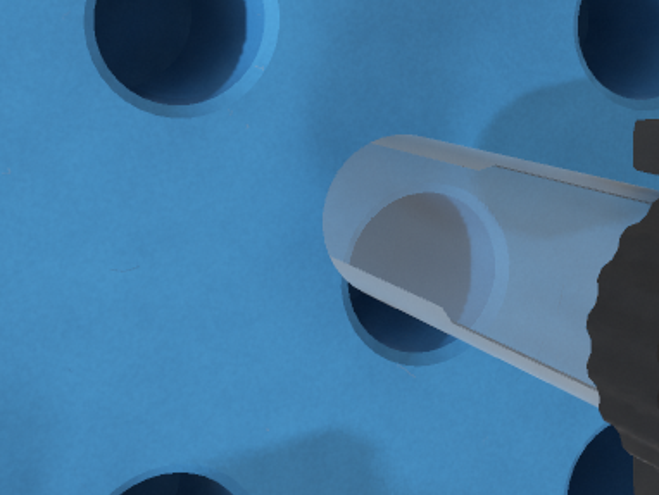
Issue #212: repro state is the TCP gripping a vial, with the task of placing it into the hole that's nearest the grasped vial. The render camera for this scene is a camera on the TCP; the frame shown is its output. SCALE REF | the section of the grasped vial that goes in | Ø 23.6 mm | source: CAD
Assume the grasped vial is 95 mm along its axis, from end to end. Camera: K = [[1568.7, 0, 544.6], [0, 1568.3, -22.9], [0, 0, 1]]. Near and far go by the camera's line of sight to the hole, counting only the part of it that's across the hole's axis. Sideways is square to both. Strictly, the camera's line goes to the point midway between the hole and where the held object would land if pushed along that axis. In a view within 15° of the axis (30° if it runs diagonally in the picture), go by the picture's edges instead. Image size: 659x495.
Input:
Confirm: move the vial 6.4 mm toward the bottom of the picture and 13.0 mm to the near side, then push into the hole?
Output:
No. That move goes the wrong way. Move the vial 6.4 mm toward the bottom of the picture and 13.0 mm to the far side. Then slide it straight in.
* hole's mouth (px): (427, 274)
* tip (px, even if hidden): (397, 215)
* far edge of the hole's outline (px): (493, 299)
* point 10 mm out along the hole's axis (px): (454, 285)
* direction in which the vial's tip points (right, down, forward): [-0.46, 0.00, 0.89]
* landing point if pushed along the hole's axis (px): (370, 205)
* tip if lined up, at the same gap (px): (456, 286)
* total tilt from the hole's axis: 0.0°
